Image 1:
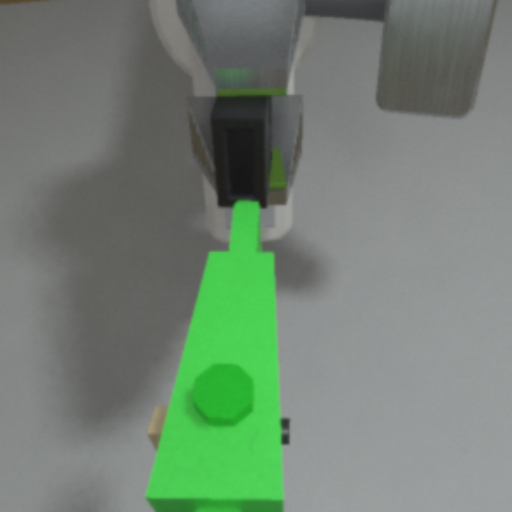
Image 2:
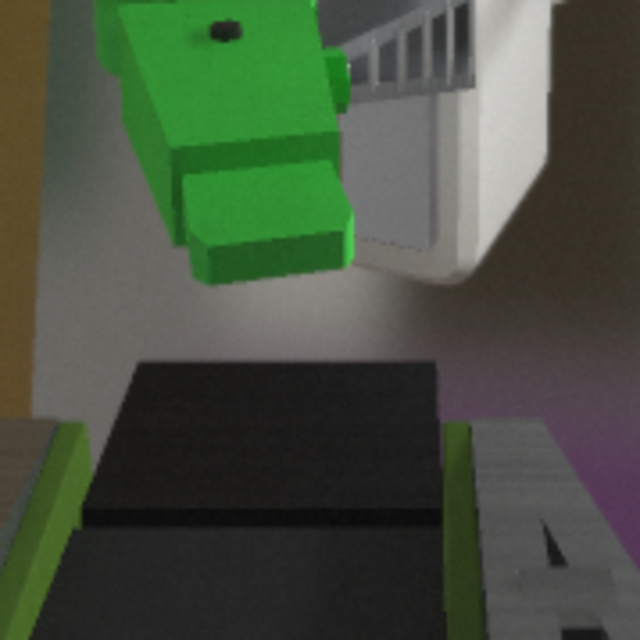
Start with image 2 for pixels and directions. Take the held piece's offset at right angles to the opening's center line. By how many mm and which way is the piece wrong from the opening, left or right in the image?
3 mm left

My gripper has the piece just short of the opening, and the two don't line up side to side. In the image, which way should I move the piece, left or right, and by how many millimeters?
Right, 3 mm

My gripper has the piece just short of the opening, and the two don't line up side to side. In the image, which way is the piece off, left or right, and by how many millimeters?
Left, 3 mm

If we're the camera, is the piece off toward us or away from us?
toward us

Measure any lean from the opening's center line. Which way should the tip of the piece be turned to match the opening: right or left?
Left

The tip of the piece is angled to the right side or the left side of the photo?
It is angled to the right side.

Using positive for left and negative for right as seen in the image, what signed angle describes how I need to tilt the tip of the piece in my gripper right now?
14°
